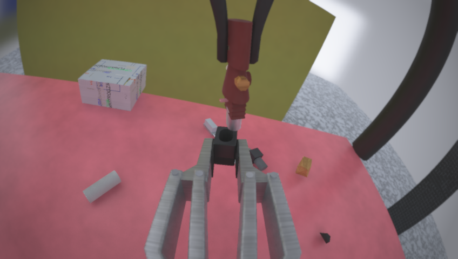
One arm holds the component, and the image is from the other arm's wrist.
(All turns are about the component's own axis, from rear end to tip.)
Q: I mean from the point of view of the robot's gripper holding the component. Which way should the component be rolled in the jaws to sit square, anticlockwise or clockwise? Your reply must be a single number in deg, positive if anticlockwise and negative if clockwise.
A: -14

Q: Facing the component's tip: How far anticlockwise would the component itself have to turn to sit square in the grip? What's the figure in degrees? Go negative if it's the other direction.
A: 14

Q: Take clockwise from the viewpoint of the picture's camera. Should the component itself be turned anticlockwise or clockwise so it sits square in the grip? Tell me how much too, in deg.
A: 14° clockwise
